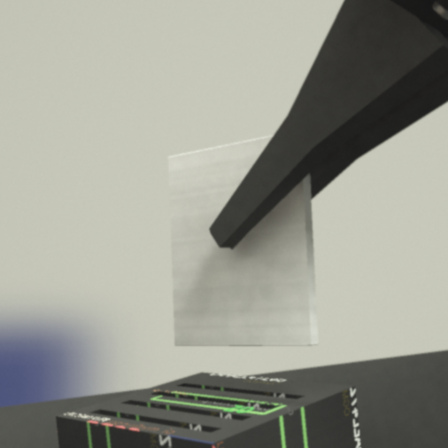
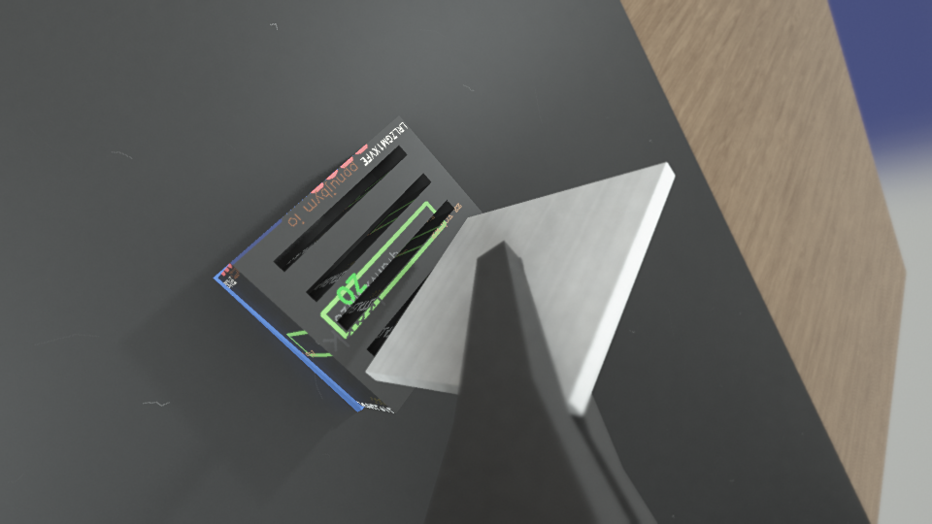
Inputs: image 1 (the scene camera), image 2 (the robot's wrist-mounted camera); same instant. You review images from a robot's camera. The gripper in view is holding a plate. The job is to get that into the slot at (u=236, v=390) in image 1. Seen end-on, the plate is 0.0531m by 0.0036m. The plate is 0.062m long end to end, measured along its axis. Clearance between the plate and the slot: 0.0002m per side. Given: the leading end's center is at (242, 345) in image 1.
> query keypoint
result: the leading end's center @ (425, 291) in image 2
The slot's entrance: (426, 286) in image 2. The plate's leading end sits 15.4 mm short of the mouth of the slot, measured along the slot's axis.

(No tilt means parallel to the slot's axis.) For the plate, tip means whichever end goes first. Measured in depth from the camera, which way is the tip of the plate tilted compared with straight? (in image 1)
Toward the camera
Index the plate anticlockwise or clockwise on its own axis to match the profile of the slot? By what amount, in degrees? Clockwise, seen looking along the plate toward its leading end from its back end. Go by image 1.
Clockwise, 5.2 degrees
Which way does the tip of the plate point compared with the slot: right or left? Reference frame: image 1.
Left
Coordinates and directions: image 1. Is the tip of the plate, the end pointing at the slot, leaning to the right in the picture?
No
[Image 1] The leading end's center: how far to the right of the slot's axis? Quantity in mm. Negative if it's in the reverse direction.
3
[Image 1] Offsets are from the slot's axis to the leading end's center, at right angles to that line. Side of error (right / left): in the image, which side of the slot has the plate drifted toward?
Right
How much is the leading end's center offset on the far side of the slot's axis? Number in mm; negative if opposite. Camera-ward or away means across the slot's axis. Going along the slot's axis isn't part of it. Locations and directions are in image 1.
-9
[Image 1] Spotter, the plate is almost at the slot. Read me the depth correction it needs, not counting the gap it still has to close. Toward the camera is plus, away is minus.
-9 mm
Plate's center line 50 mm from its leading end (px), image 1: (235, 182)
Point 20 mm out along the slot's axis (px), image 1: (230, 327)
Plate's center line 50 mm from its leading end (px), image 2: (576, 275)
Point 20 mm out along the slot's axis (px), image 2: (461, 277)
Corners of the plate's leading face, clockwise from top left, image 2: (467, 217), (474, 226), (375, 380), (364, 371)
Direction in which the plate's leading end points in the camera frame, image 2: [-0.63, 0.11, 0.77]
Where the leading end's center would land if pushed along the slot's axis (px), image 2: (400, 297)
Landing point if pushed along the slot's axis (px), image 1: (247, 395)
